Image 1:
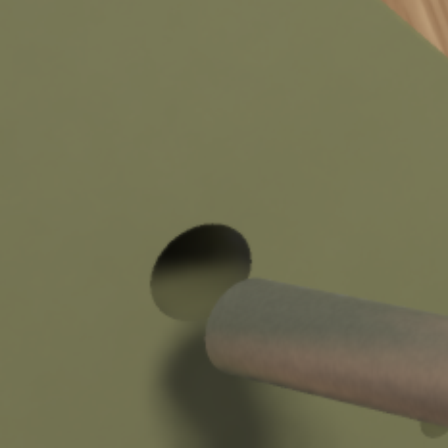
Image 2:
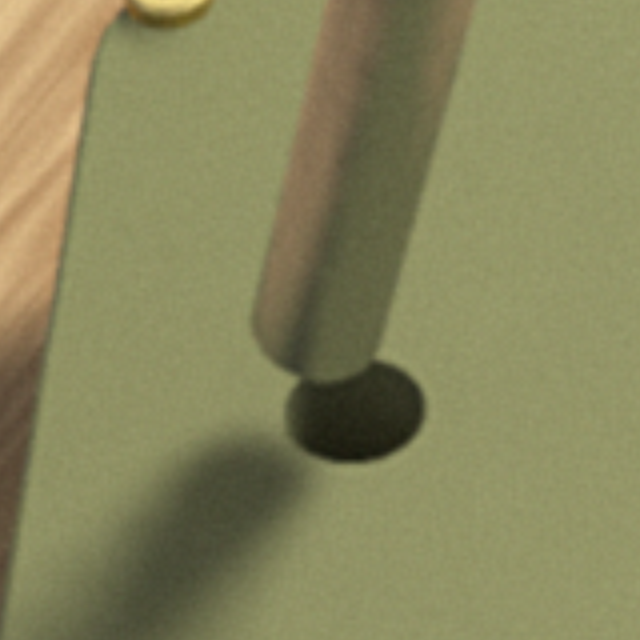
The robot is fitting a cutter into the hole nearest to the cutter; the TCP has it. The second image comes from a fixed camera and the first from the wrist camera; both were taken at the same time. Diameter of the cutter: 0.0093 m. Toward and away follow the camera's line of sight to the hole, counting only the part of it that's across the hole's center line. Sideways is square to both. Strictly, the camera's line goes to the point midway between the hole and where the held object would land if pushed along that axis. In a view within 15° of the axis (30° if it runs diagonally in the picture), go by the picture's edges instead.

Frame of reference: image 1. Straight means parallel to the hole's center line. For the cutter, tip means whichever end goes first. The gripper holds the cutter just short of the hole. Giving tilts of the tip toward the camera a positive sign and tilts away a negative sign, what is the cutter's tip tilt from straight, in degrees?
+6°
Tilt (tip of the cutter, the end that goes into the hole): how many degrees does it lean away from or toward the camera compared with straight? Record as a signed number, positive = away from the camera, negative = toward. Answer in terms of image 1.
-6°
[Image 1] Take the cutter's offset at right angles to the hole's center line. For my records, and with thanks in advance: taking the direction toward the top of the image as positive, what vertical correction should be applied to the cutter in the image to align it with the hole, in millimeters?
+2 mm
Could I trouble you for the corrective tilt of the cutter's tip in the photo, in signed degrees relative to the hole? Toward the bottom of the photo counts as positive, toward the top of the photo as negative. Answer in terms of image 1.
-13°
